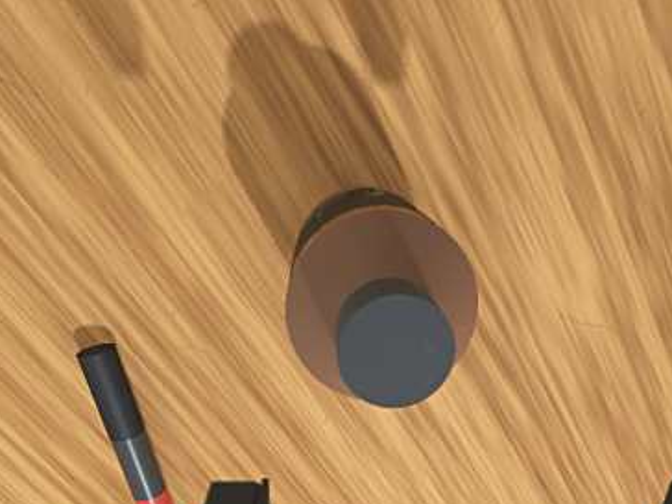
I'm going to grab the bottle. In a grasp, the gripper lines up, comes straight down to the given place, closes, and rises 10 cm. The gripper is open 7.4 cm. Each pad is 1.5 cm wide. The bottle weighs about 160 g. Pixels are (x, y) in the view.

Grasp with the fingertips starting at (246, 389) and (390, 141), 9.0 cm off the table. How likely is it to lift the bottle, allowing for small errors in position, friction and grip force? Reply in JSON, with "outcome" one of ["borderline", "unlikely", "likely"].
{"outcome": "unlikely"}
